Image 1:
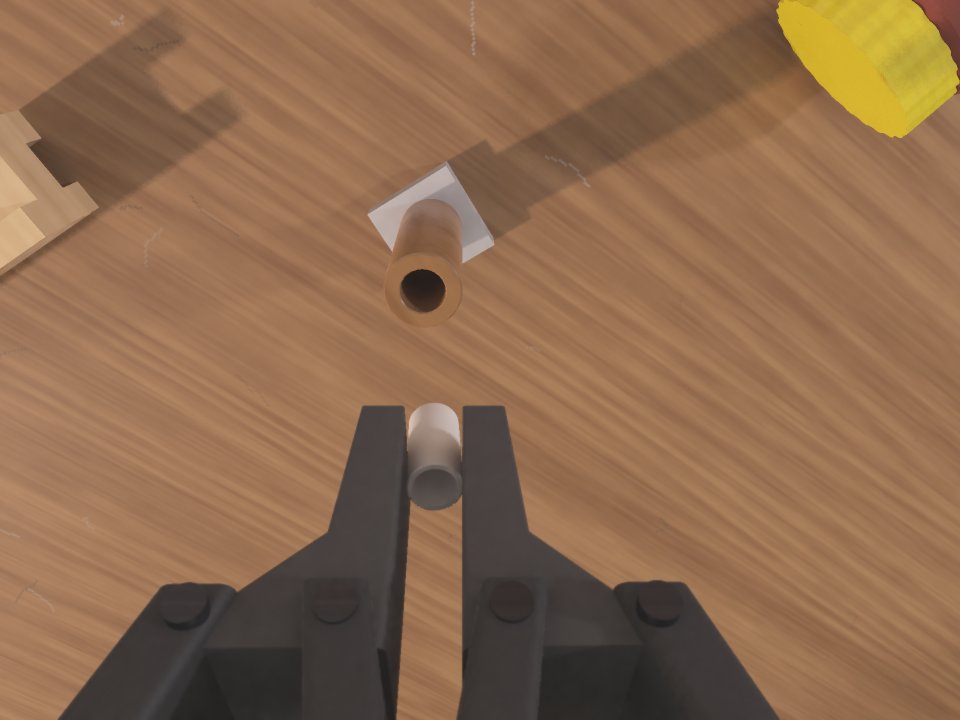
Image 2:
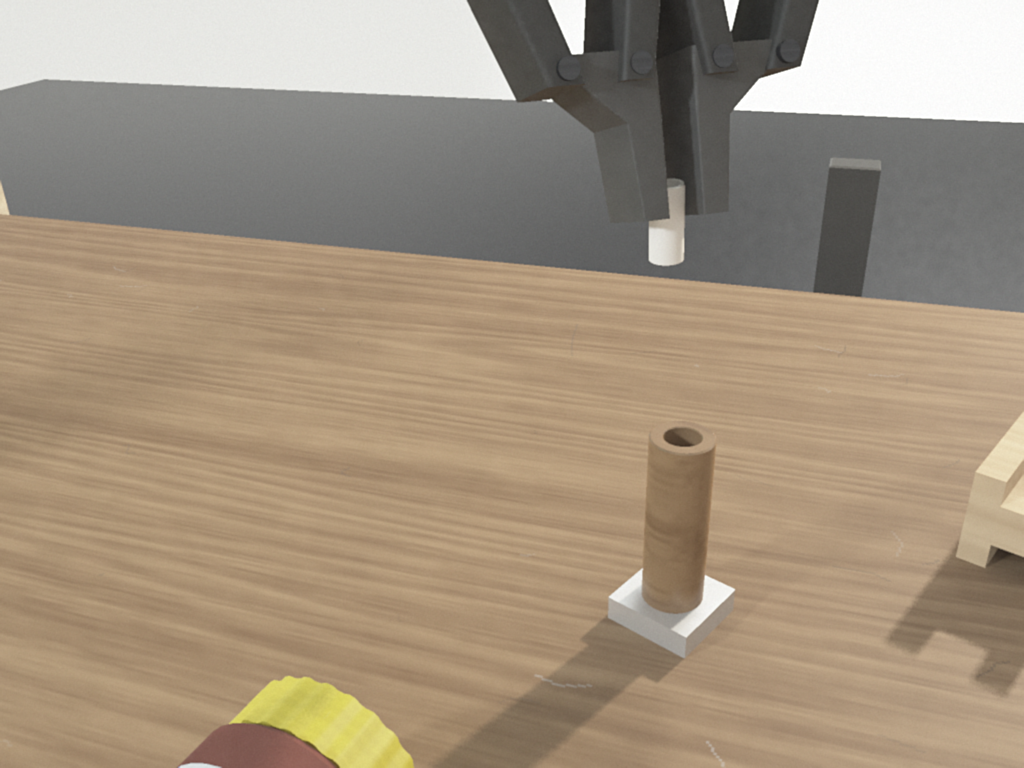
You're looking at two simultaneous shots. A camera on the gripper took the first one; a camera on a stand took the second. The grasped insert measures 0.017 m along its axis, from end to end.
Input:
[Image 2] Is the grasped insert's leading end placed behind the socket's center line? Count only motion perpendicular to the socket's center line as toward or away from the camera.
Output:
Yes
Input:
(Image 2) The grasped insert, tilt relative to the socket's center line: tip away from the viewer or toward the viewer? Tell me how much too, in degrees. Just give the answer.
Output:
1° away
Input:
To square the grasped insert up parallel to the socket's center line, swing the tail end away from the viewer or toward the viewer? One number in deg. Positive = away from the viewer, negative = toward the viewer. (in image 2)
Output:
1
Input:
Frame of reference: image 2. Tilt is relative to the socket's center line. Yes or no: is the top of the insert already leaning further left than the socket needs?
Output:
yes
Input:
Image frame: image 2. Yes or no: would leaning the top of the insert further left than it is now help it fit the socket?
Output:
no
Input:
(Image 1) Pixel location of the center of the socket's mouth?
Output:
(422, 291)
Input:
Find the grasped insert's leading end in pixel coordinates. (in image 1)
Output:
(433, 424)
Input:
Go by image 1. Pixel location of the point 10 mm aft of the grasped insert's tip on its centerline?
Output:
(434, 459)
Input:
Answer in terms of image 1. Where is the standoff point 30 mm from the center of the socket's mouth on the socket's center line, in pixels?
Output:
(414, 352)
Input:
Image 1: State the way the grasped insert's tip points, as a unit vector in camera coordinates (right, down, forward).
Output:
[-0.06, -0.41, 0.91]
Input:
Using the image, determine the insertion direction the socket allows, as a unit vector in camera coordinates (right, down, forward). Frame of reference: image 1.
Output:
[-0.02, -0.41, 0.91]
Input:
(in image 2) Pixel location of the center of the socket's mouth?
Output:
(682, 436)
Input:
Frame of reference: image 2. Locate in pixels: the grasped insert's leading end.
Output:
(666, 259)
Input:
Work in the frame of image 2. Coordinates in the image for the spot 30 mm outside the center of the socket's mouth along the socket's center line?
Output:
(690, 320)
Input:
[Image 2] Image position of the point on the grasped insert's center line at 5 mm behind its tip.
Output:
(666, 237)
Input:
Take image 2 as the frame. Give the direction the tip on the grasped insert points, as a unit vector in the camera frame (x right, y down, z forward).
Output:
[0.06, 0.88, 0.47]
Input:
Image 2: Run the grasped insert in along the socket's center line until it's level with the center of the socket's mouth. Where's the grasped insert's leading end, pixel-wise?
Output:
(657, 426)
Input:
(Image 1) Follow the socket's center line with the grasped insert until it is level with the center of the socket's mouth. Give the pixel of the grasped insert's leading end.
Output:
(440, 321)
